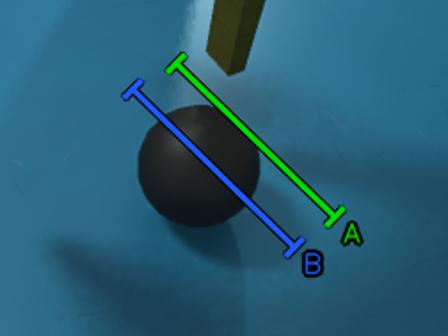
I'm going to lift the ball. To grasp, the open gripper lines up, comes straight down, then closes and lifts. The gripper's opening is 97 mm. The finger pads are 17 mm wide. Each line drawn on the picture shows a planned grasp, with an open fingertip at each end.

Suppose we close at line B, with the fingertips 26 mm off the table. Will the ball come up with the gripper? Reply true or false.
true
